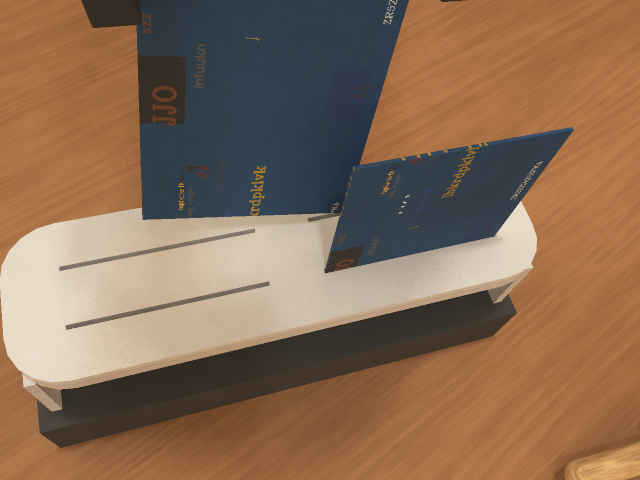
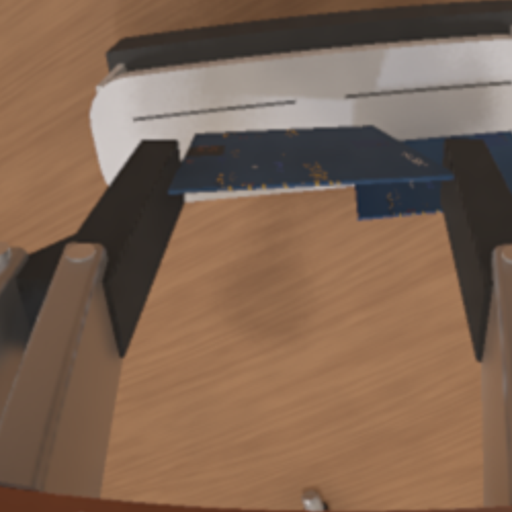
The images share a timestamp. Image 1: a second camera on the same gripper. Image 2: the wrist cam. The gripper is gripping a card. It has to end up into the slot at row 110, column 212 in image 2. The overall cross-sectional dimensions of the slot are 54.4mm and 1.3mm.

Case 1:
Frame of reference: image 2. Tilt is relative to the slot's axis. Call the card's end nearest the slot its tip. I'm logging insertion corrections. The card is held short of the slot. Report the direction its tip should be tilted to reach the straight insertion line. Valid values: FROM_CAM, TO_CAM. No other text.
TO_CAM
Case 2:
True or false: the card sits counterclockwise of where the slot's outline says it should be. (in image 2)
False.
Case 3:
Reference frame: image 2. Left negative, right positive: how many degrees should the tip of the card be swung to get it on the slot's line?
2.4°
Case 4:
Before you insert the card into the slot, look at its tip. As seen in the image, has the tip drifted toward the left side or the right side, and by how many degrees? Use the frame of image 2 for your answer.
The left side, 2.4 degrees
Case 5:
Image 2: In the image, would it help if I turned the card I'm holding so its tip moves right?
Yes
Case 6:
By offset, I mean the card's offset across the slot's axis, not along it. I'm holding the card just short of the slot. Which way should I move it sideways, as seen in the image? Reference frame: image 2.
Left.
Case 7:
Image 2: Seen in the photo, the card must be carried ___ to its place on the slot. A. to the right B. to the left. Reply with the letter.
B
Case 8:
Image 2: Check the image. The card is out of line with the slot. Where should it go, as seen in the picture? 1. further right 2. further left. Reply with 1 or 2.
2
